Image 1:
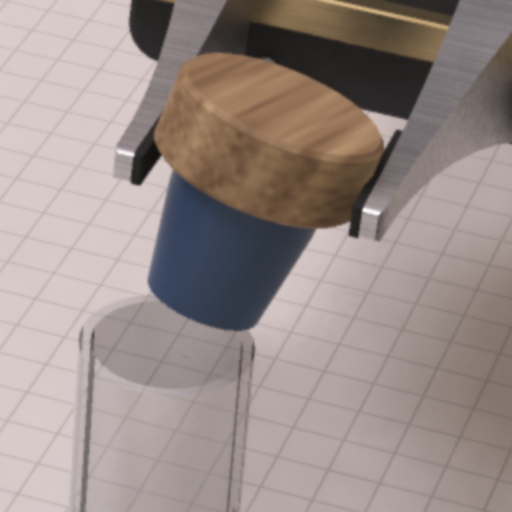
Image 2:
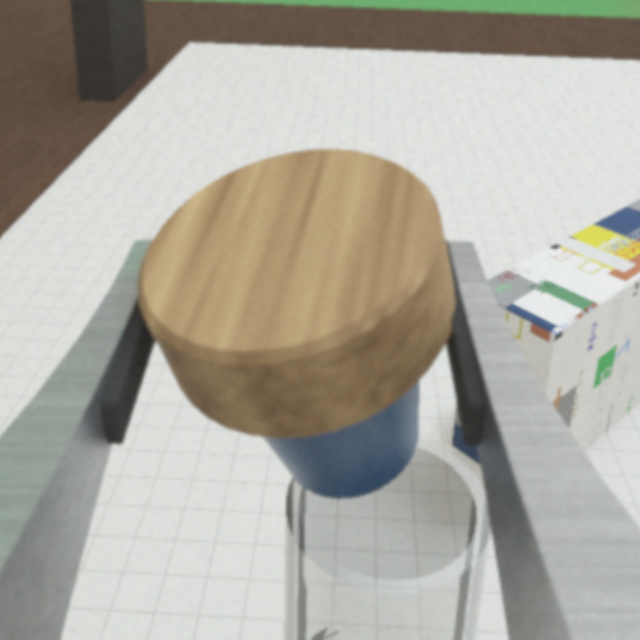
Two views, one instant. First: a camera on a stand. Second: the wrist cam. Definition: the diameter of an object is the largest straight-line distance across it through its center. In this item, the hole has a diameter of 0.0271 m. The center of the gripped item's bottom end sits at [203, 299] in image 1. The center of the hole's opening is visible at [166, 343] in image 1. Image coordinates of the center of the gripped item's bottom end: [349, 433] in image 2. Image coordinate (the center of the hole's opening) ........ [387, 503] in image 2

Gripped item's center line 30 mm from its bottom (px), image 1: [265, 150]
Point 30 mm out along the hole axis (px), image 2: [399, 335]
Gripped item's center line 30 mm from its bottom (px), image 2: [303, 289]
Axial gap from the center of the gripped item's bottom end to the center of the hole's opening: 12 mm
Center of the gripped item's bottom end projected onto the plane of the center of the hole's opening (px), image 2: [347, 495]
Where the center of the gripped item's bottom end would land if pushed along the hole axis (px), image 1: [198, 355]
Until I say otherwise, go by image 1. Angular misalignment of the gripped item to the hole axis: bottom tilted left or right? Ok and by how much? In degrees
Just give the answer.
Left, 17°
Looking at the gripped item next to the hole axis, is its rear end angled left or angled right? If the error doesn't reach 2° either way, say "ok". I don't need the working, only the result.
Right
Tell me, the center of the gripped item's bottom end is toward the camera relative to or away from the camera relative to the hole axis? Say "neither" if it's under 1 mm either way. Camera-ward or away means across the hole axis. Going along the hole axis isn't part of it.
Toward
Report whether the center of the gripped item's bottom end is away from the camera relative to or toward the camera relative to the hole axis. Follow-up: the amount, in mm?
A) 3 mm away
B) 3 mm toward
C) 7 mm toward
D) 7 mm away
B
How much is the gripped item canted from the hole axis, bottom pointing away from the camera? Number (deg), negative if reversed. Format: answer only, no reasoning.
-10
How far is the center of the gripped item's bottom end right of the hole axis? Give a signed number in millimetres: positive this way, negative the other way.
6
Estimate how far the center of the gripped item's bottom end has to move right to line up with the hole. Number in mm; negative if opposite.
-6
